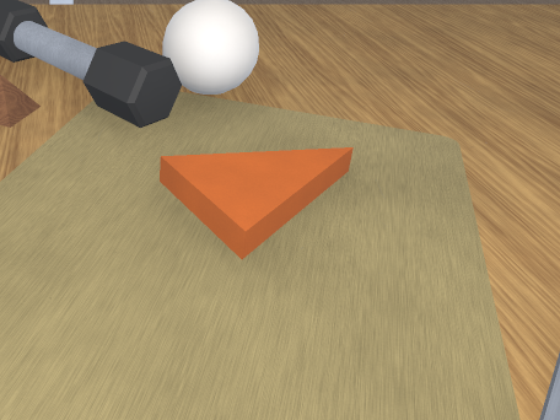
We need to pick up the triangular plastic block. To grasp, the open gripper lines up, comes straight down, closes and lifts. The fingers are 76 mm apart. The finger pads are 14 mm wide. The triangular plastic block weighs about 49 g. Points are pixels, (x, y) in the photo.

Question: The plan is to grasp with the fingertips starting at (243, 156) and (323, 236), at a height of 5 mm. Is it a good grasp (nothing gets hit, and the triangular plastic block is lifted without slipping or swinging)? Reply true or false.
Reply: true
